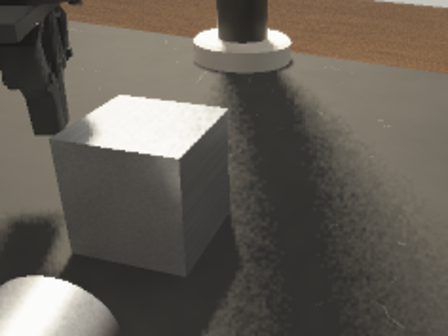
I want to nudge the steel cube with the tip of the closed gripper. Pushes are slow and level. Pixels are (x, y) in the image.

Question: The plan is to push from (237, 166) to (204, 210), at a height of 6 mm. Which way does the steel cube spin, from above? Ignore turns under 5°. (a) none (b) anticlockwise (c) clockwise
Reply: c

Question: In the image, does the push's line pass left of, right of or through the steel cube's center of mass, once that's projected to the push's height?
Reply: Right of it

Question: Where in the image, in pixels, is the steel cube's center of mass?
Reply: (150, 180)

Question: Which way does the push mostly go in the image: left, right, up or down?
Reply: down
